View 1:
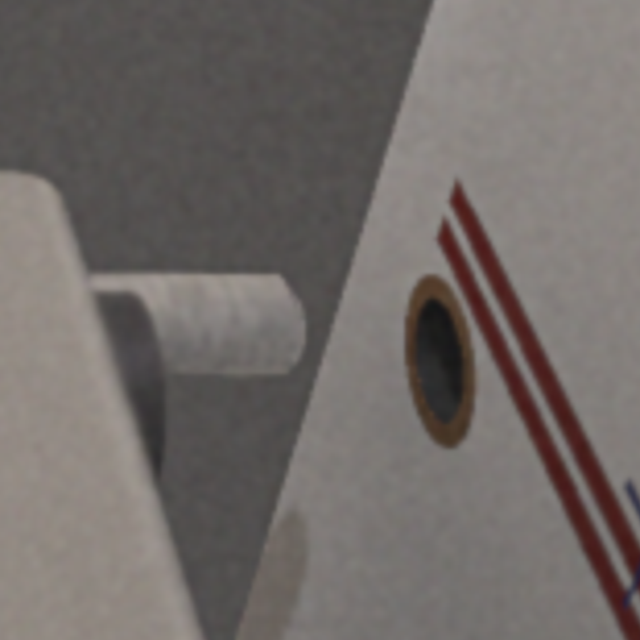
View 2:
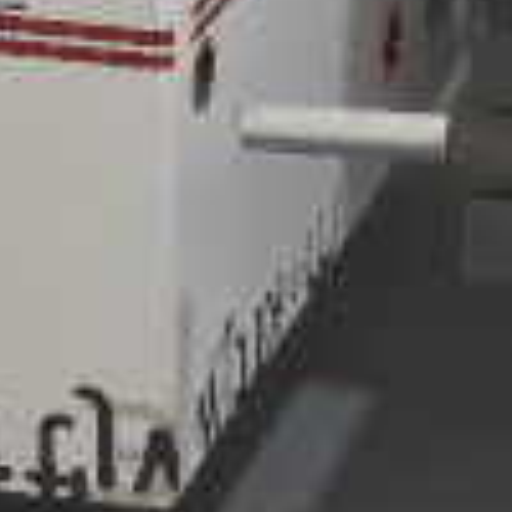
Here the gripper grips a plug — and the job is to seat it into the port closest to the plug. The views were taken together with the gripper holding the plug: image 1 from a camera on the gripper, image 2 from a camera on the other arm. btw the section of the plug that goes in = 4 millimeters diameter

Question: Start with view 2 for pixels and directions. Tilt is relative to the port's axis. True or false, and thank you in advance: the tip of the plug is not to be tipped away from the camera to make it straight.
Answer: False
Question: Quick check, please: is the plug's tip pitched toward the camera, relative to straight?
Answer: Yes
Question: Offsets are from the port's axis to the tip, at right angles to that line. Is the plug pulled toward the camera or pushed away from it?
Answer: pulled
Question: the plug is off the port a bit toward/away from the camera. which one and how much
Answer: toward, 3 mm
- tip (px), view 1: (291, 324)
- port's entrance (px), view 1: (439, 360)
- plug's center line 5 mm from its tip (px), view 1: (174, 323)
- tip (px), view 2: (238, 126)
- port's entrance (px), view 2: (203, 73)
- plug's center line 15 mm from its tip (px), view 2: (420, 137)
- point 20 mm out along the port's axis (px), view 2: (440, 98)
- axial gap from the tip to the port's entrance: 4 mm
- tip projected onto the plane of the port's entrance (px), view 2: (189, 121)
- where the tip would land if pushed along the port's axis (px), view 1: (389, 326)
